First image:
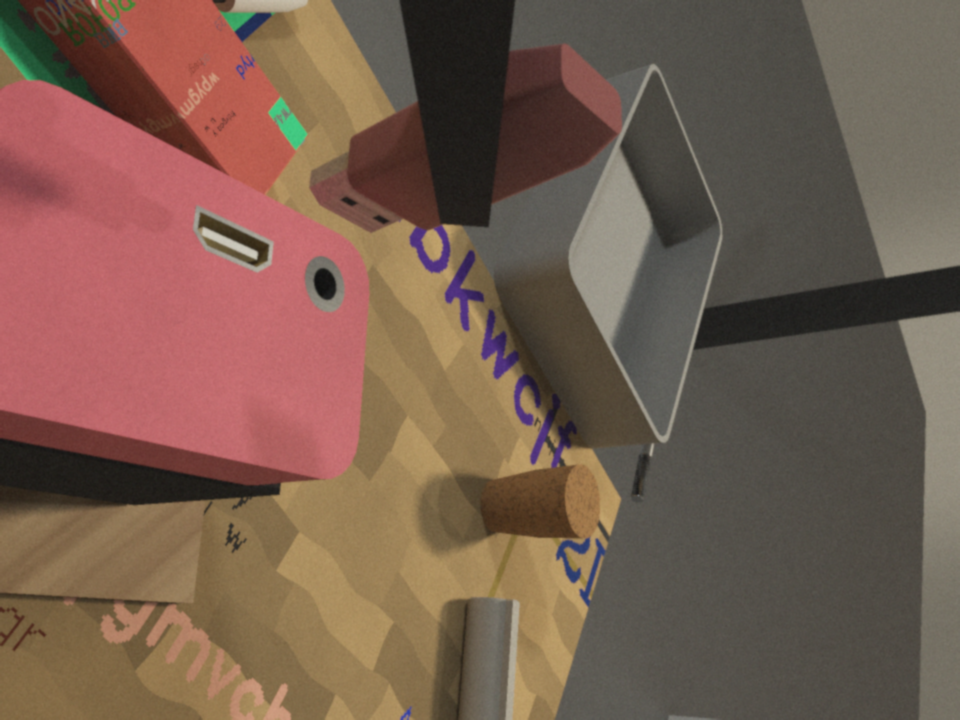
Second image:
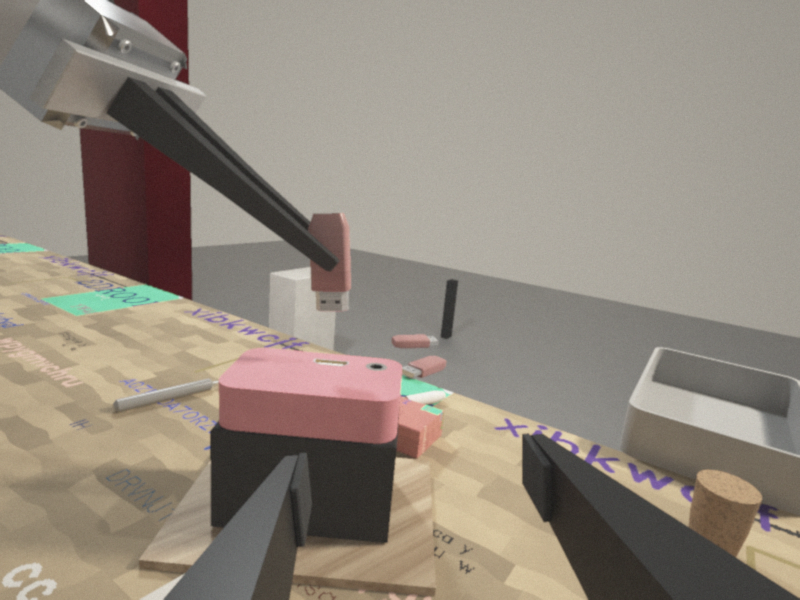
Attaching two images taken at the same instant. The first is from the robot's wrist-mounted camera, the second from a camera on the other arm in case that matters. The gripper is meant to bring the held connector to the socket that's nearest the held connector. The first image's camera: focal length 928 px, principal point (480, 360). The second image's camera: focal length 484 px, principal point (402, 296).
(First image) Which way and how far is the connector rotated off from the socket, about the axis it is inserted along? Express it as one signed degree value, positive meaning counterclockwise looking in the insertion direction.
-4°

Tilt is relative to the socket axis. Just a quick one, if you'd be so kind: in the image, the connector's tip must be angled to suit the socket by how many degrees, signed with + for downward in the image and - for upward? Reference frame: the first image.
-6°

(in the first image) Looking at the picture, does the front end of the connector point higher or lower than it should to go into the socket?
lower

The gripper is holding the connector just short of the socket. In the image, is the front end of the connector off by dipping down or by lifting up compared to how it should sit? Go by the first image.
down

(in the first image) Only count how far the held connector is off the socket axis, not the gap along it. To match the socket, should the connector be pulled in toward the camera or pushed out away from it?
Pushed out

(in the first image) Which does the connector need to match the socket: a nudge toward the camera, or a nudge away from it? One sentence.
It needs a nudge away from the camera.

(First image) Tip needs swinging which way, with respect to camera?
Toward the camera.
